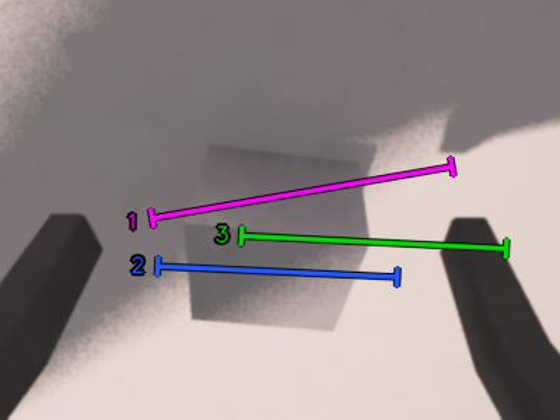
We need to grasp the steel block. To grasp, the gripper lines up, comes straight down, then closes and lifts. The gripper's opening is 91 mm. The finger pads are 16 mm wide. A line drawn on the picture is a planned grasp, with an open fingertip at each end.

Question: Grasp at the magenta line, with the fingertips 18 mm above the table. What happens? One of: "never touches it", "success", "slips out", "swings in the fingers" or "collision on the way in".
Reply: slips out
